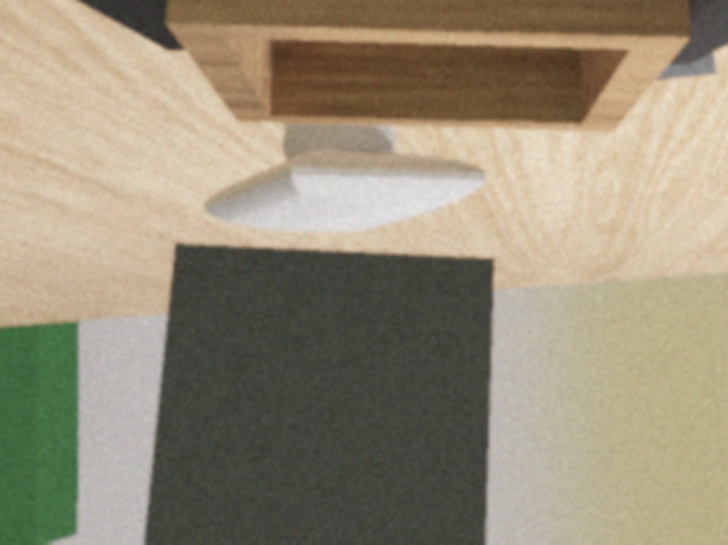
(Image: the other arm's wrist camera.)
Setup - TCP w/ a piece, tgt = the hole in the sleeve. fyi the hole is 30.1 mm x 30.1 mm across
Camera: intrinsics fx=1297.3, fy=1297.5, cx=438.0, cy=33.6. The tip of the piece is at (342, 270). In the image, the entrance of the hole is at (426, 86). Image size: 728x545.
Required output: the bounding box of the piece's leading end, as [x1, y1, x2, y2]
[174, 242, 494, 292]
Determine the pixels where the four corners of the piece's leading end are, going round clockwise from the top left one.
(174, 242), (494, 257), (478, 292), (219, 280)
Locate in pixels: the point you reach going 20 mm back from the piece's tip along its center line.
(327, 500)
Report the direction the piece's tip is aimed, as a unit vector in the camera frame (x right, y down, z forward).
[0.04, -0.95, 0.30]
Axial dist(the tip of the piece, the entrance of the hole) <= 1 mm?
No
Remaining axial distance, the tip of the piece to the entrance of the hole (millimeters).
14.6 mm
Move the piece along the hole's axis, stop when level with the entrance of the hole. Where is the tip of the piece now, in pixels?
(349, 114)
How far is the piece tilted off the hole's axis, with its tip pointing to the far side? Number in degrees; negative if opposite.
3
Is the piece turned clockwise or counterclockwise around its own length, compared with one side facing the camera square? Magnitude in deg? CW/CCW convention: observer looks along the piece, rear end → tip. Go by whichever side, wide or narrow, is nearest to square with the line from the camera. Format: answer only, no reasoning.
Counterclockwise, 3 deg
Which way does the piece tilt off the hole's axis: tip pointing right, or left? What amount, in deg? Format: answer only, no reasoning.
Right, 1 deg
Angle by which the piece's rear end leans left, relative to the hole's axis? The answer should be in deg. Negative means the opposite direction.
1
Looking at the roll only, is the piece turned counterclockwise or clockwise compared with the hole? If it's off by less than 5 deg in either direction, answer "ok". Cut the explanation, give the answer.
ok
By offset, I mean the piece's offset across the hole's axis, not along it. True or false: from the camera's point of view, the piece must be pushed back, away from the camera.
False
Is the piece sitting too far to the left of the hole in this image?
Yes
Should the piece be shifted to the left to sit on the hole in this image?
No
